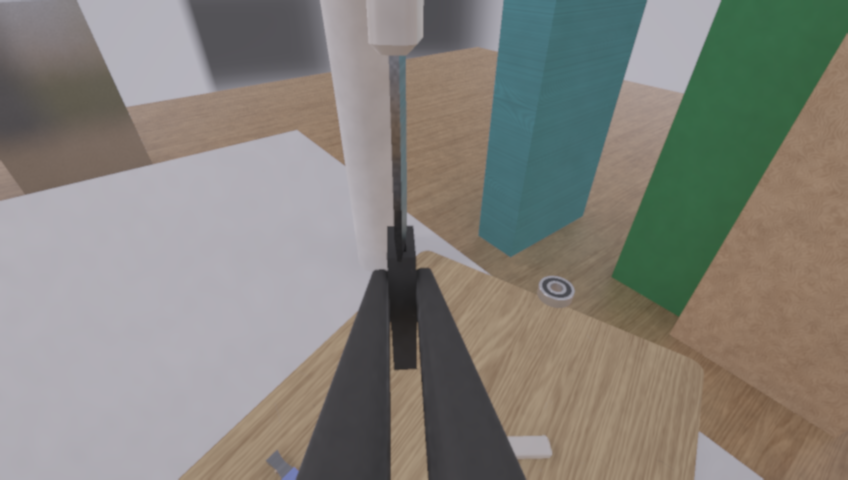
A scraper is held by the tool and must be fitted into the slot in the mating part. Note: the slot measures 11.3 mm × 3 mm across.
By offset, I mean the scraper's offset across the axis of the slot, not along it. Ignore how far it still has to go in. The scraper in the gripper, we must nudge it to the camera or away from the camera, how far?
Away from the camera, 7 mm.

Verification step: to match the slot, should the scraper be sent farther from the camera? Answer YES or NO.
YES

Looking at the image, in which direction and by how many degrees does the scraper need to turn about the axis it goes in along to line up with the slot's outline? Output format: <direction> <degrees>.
counterclockwise 9.0

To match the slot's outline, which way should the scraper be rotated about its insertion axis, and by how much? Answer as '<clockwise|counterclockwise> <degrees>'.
counterclockwise 9.0
